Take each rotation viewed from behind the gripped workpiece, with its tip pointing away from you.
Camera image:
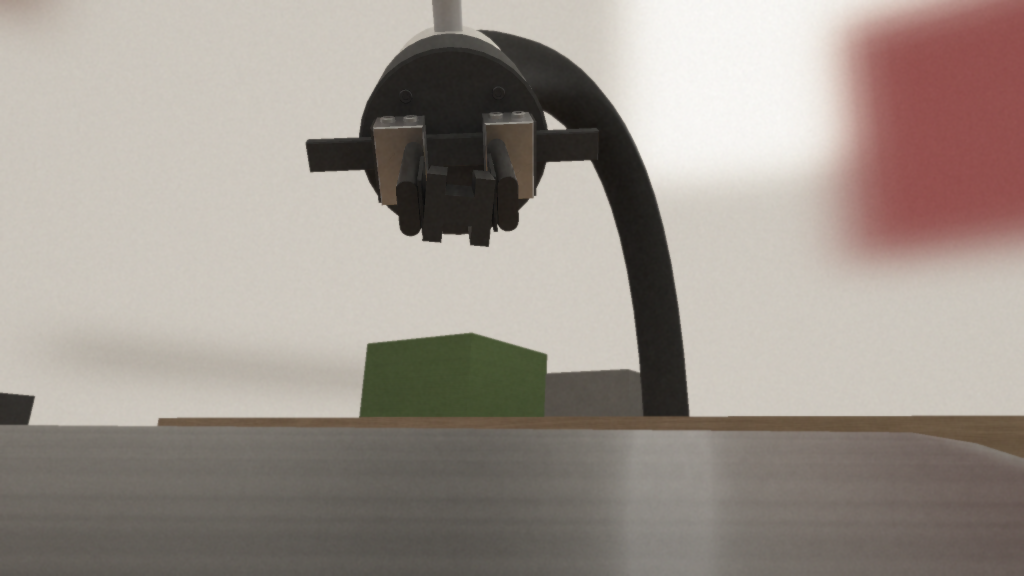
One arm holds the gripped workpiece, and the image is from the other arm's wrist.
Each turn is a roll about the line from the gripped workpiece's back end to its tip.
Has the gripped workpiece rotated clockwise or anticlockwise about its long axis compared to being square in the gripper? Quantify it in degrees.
Anticlockwise, 8°
